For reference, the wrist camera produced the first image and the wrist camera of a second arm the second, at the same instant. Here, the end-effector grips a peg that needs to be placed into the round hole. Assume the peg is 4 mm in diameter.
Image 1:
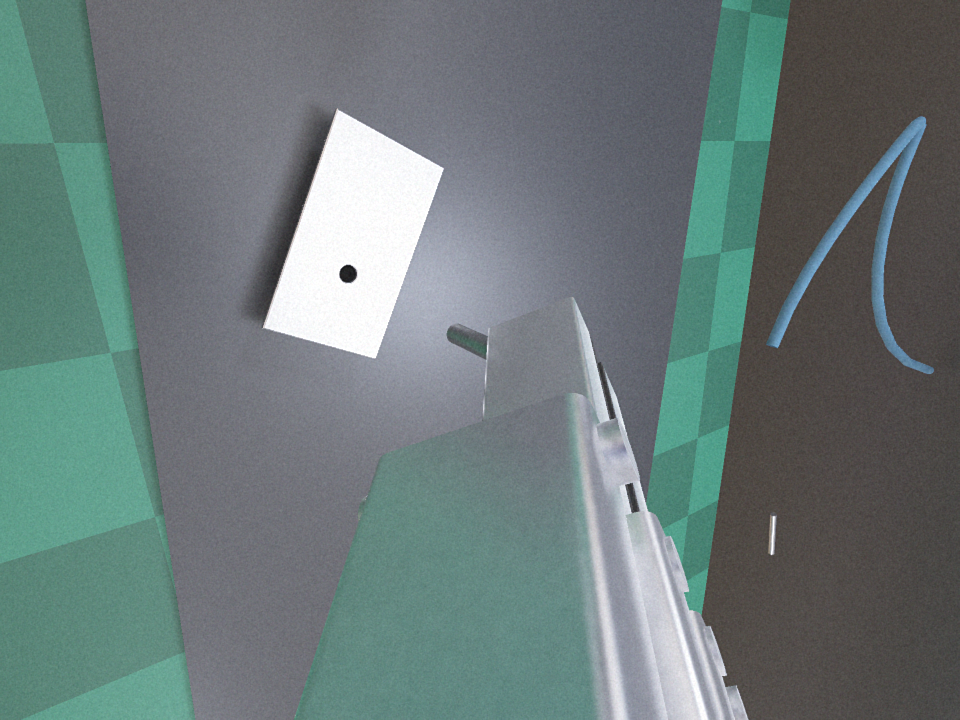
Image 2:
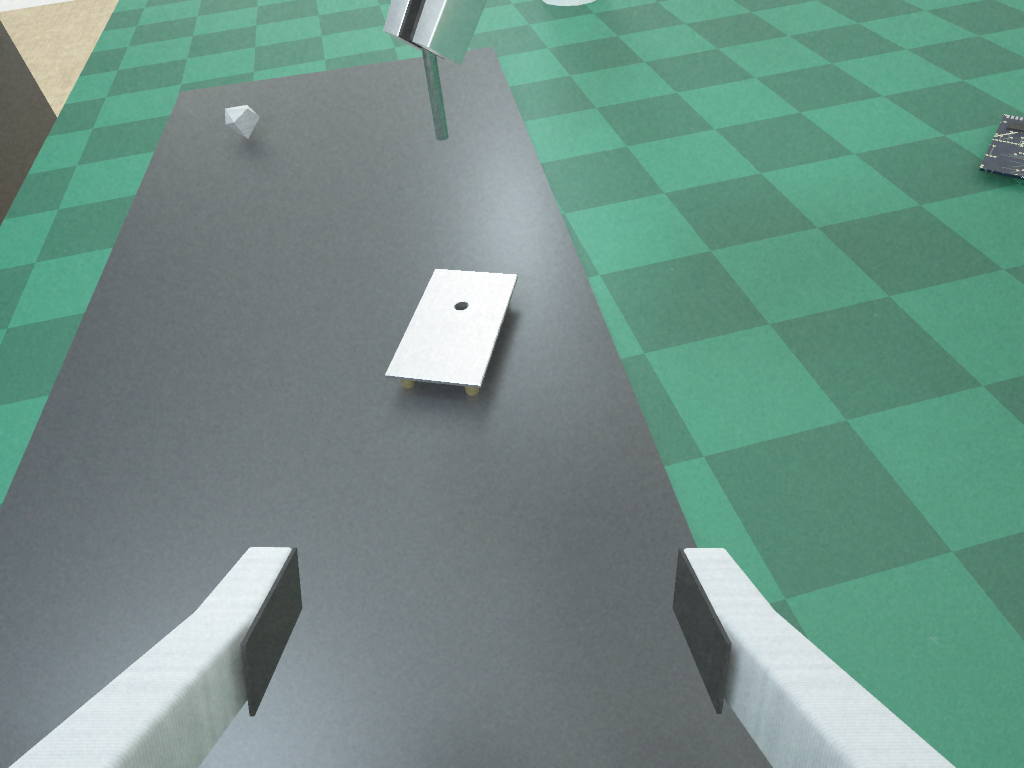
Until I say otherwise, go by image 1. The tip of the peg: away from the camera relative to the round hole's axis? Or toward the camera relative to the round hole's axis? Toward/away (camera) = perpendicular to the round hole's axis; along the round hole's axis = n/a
Toward
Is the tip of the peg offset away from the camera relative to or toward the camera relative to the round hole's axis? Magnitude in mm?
2.0 mm toward
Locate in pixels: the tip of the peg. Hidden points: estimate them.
(455, 333)
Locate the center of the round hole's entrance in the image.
(348, 274)
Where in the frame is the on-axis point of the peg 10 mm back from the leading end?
(483, 346)
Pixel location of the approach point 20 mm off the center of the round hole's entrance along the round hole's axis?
(374, 285)
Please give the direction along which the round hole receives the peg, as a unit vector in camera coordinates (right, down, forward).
[-0.54, -0.28, 0.79]
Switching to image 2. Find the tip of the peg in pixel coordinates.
(442, 137)
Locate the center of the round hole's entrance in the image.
(461, 305)
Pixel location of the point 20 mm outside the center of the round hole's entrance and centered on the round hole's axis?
(454, 264)
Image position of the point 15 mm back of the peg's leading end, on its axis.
(435, 90)
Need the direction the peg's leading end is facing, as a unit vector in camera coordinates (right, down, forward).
[0.08, 0.68, 0.73]
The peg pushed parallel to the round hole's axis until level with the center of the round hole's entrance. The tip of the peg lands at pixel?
(468, 302)
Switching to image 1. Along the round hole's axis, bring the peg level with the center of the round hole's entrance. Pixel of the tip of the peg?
(339, 279)
